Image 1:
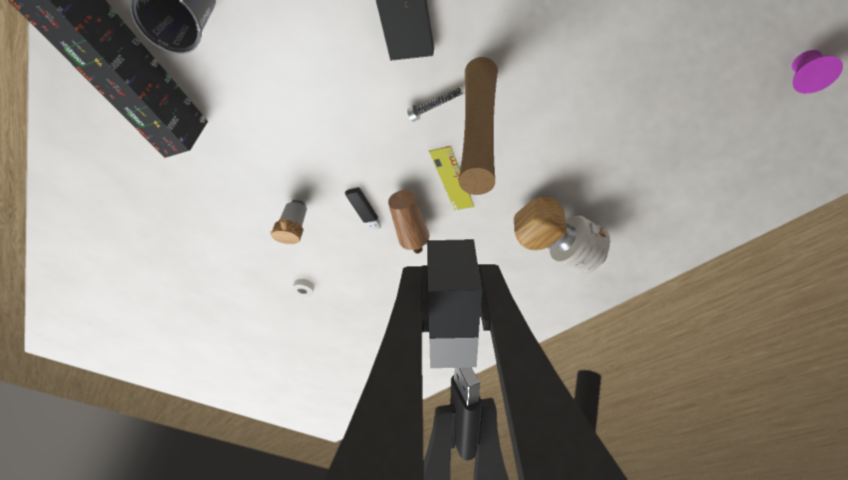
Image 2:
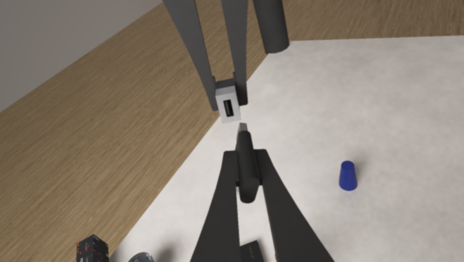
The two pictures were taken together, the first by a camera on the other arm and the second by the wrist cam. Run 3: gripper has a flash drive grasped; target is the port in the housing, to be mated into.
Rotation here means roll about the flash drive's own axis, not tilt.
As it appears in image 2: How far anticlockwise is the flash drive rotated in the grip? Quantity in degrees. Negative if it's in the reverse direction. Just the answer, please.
-11.9
